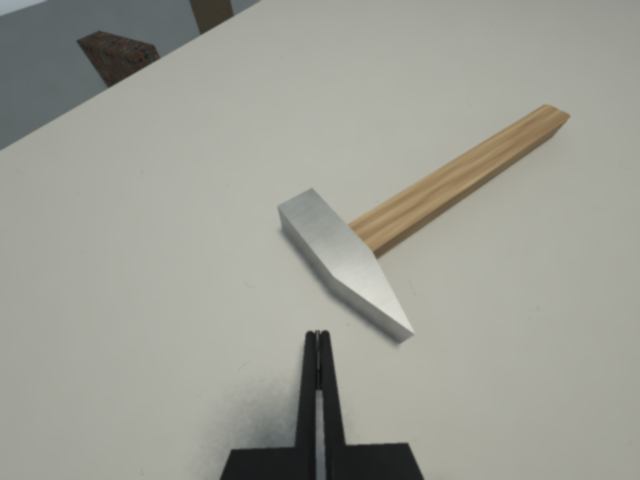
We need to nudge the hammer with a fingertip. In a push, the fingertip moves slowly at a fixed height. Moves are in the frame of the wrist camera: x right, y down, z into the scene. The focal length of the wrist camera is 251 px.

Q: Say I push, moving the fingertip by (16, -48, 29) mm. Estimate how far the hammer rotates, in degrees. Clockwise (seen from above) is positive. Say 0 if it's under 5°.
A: 0
